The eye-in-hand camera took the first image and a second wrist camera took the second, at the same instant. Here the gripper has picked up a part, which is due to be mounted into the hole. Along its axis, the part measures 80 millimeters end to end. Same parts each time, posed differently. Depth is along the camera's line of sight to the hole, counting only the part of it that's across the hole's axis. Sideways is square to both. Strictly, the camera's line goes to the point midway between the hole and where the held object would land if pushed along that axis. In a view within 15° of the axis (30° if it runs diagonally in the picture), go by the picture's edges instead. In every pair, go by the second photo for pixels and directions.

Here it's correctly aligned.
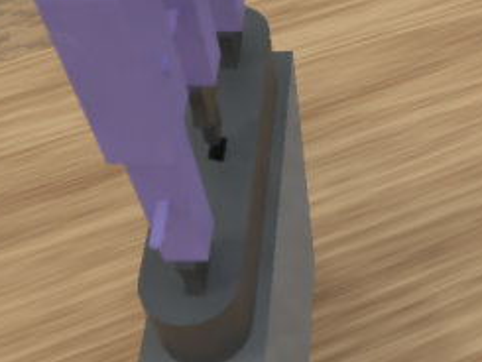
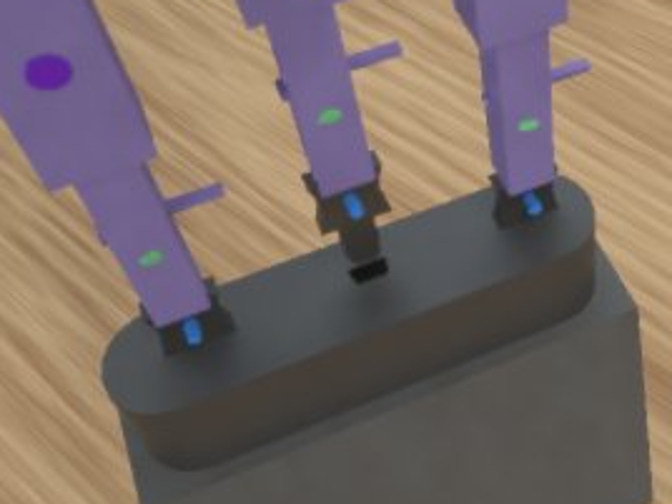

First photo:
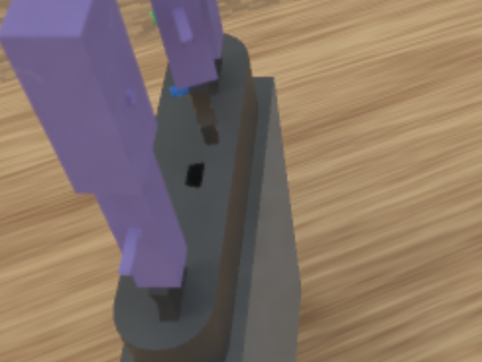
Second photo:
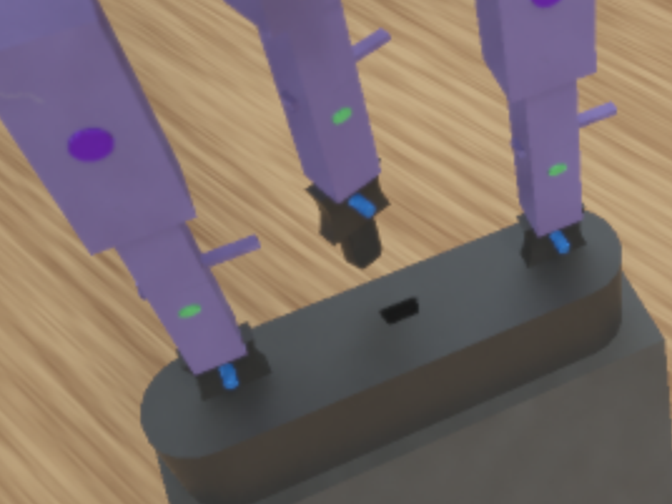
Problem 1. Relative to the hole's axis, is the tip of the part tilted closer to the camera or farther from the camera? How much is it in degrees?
0.3 degrees closer
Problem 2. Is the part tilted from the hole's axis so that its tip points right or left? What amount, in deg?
1.2 degrees left
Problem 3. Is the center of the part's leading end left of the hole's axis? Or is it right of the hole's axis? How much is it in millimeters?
2.5 mm left
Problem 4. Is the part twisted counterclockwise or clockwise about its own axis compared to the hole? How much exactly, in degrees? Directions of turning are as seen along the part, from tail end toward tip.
20.9 degrees counterclockwise
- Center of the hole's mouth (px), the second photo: [400, 311]
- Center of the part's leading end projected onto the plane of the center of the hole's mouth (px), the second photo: [378, 295]

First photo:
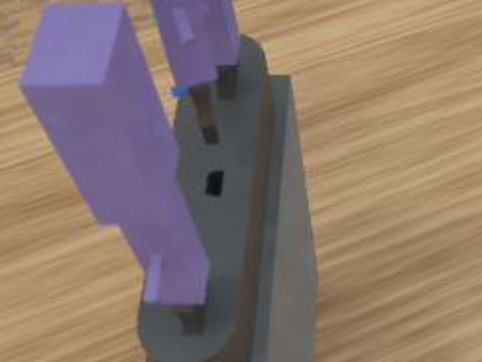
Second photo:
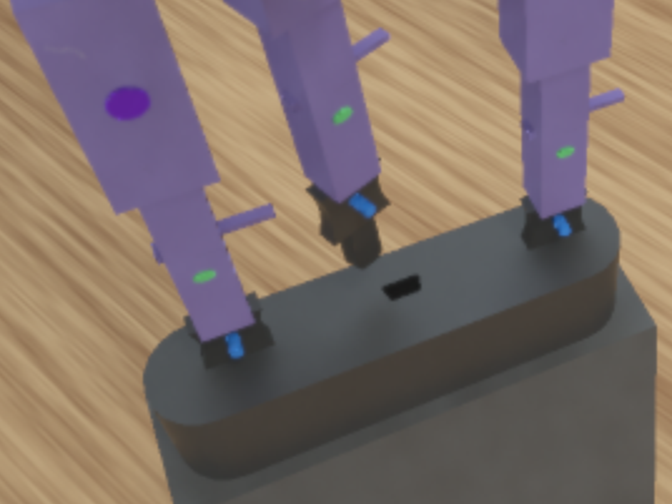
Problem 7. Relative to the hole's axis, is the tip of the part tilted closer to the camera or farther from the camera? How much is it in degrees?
0.6 degrees closer
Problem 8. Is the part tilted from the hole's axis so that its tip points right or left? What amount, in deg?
1.8 degrees right
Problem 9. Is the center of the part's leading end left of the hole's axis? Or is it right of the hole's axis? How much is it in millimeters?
4.4 mm left
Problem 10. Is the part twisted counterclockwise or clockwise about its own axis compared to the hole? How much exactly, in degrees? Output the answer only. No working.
21.6 degrees counterclockwise
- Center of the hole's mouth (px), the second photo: [403, 287]
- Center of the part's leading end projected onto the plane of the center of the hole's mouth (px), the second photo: [375, 295]

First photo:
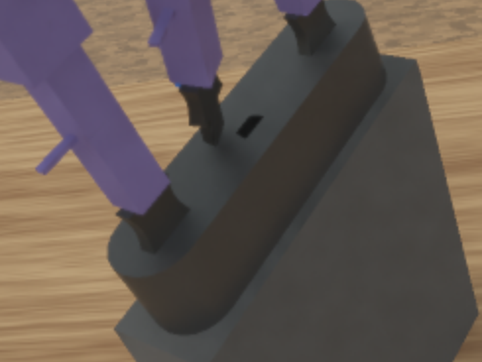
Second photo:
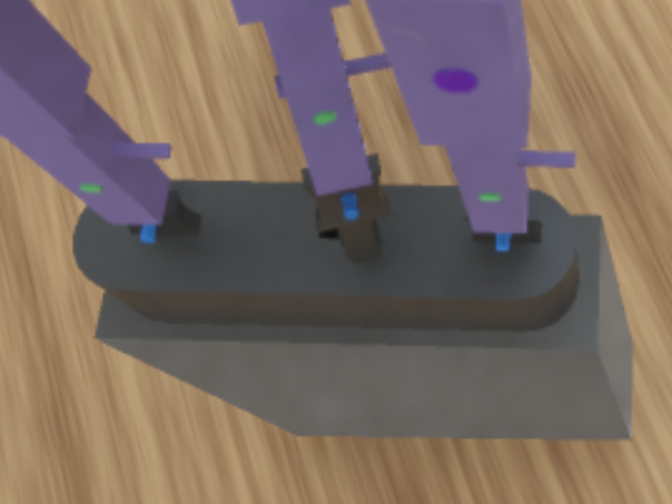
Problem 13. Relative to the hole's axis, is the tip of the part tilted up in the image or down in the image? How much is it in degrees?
17.2 degrees down
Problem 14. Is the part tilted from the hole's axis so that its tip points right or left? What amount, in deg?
0.7 degrees left
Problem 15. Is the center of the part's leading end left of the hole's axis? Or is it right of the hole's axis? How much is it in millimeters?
4.9 mm right
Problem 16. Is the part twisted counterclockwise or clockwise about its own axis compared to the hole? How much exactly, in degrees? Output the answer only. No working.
18.2 degrees counterclockwise
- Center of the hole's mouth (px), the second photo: [336, 228]
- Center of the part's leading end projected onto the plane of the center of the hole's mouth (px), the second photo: [366, 257]

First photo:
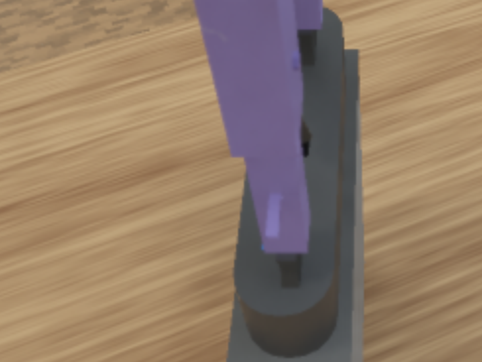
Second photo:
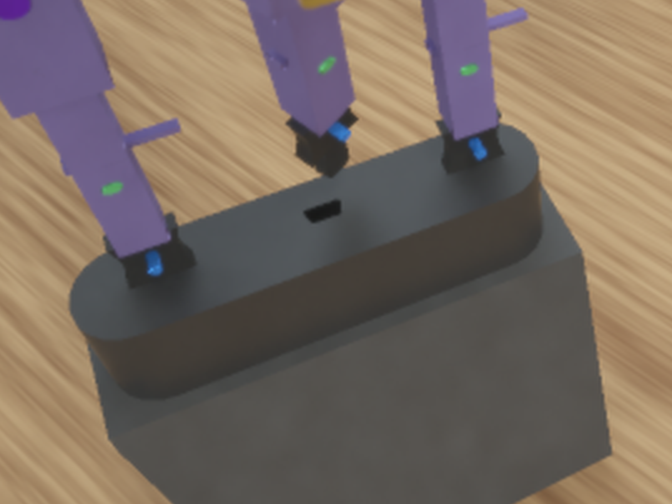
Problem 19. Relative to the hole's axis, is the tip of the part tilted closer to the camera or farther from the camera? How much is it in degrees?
15.2 degrees farther
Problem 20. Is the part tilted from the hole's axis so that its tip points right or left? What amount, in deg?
0.3 degrees left
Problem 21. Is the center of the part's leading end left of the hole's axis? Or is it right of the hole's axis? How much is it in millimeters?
3.6 mm right
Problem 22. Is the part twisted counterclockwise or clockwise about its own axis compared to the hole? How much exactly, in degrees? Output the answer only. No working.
29.6 degrees counterclockwise
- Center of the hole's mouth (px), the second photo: [323, 211]
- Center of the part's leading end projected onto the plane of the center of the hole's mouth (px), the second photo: [344, 199]

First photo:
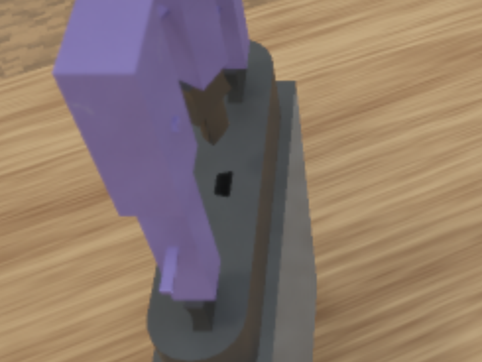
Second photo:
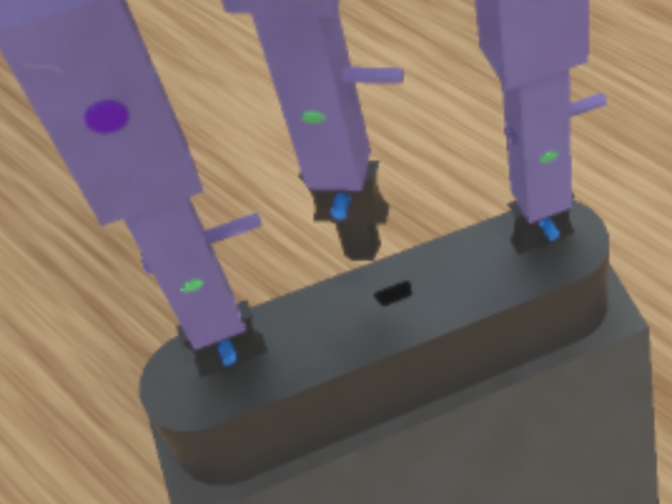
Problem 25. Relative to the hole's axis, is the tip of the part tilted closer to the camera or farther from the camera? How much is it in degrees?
0.0 degrees
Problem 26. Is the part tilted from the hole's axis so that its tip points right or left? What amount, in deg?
0.0 degrees
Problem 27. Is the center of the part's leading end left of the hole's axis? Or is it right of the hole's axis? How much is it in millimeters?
3.0 mm left
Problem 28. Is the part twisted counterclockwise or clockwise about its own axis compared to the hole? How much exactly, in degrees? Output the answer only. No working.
28.6 degrees clockwise
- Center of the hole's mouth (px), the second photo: [394, 293]
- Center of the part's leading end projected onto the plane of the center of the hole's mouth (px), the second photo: [375, 300]
